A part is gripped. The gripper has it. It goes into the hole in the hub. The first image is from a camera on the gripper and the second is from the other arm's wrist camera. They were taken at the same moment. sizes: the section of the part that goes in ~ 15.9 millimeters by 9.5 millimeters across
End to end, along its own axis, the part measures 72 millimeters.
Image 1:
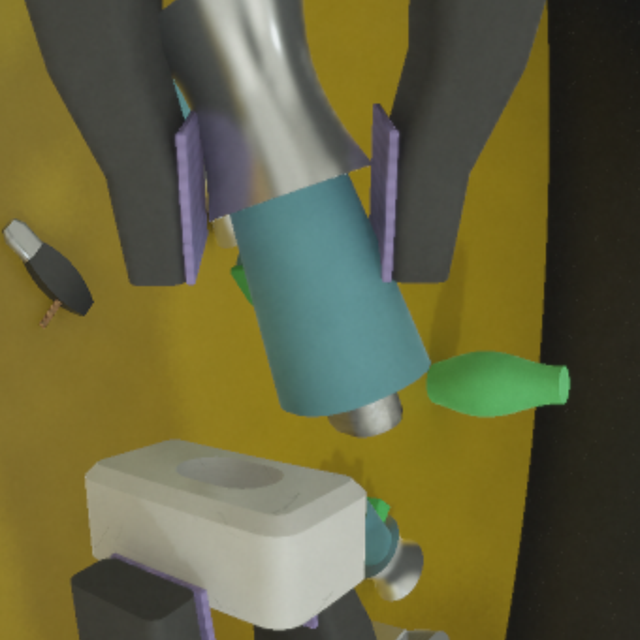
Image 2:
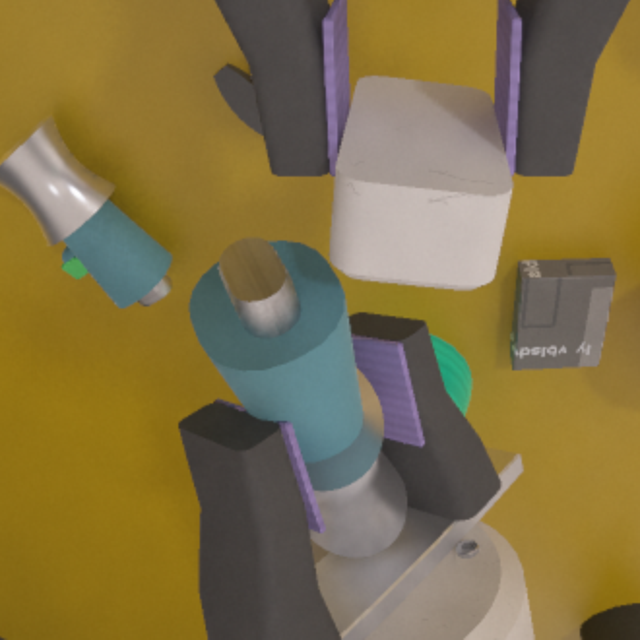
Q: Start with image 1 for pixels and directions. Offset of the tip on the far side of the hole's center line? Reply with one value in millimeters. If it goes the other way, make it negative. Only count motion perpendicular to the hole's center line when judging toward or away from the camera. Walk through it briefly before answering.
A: Image 1: tip at x=367, y=423, hole at x=228, y=471
Image 2: tip at x=251, y=268, hole at x=406, y=221
Let g be the gap along the axis, d the offset away from image 1's camera, and s the offset to the right in image 1
s ≈ 22.3 mm
In image 1 it looks 7.2 mm out along the axis: 0.95 g + 0.31 d - 0.03 s = 7.2
In image 2 it looks -21.8 mm across the axis (right is positive): -0.84 d - 0.54 s = -21.8
Solving: g = 4.5 mm, d = 11.6 mm
=> 11.6
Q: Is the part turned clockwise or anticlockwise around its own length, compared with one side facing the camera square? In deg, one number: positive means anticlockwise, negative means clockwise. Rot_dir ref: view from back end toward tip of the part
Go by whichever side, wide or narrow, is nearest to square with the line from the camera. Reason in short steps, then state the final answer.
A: Across its tip, its midline runs from x=346, y=434 to x=387, y=412
Square to the camera, that would run from x=343, y=431 to x=391, y=414
So it's rolled about 26° anticlockwise
=> 26
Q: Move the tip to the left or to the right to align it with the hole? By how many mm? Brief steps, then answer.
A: Tip at x=367, y=423, hole at x=228, y=471
Gap along the axis ≈ 4.5 mm
Pushed straight in, it lands at x=367, y=448
Its miss has a component of 139.2 px to the right
Scale that way ≈ 6.25 px/mm
Offset = 139.2 / 6.25 = 22.3 mm
=> 22.3 mm left
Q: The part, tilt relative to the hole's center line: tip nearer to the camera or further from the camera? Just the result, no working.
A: further
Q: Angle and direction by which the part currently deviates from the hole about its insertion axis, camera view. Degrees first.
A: 29° clockwise
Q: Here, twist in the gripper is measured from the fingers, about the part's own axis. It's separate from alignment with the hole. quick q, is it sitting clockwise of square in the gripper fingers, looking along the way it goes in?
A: no
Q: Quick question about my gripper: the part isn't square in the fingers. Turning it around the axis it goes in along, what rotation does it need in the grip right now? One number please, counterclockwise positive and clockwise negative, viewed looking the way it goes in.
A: -26°
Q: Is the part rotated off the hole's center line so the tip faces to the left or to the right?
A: right
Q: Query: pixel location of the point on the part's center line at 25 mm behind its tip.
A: x=319, y=282
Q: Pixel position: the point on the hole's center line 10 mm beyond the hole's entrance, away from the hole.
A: x=226, y=408
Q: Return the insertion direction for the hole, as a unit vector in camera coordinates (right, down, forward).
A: [0.01, 1.00, 0.09]
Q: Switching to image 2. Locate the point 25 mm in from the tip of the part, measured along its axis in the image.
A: x=291, y=368
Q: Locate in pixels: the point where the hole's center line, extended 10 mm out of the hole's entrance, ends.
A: x=399, y=274
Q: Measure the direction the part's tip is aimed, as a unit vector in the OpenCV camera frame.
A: [-0.11, -0.77, -0.63]
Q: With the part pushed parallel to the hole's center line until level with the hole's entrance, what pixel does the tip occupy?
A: x=251, y=242
